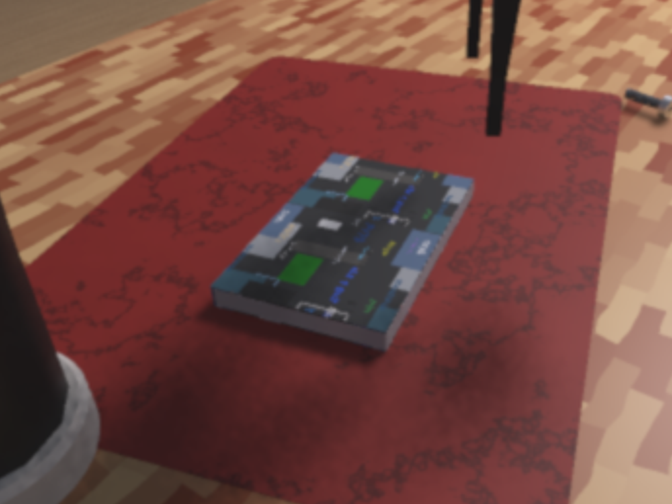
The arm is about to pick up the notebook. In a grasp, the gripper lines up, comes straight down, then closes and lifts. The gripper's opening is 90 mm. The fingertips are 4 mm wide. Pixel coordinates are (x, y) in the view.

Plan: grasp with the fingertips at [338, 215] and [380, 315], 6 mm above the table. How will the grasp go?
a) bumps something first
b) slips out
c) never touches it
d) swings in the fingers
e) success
a
